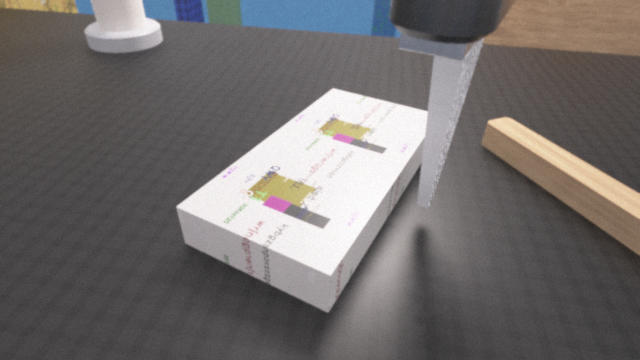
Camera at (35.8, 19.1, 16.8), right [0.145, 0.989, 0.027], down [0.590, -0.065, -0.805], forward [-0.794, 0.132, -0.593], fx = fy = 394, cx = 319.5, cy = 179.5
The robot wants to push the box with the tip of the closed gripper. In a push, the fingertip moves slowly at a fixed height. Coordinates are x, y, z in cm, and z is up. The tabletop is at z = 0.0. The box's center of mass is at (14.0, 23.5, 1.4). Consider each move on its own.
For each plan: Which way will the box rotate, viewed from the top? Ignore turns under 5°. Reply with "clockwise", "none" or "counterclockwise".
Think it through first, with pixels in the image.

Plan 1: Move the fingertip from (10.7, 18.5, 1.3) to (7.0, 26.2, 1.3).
Center of mass: (331, 169)
Path: (257, 149) to (349, 120)
Looking along the push, its line passes 5.1 cm left of the center of mass.
Pushing on the left turns it clockwise.
Answer: clockwise

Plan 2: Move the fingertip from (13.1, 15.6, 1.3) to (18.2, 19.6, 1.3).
Center of mass: (331, 169)
Path: (214, 169) to (278, 215)
Looking along the push, its line passes 5.6 cm right of the center of mass.
Pushing on the right turns it counterclockwise.
Answer: counterclockwise

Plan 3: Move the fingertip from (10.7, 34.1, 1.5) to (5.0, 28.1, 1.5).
Center of mass: (331, 169)
Path: (457, 135) to (366, 106)
Looking along the push, its line passes 9.8 cm right of the center of mass.
Pushing on the right turns it counterclockwise.
Answer: counterclockwise

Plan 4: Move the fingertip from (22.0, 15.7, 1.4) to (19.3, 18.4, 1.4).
Center of mass: (331, 169)
Path: (205, 269) to (258, 227)
Looking along the push, its line passes 0.1 cm right of the center of mass.
That leaves almost no lever to turn it.
Answer: none

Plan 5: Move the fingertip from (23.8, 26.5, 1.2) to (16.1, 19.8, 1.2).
Center of mass: (331, 169)
Path: (423, 279) to (280, 194)
Looking along the push, its line passes 4.1 cm left of the center of mass.
Pushing on the left turns it clockwise.
Answer: clockwise
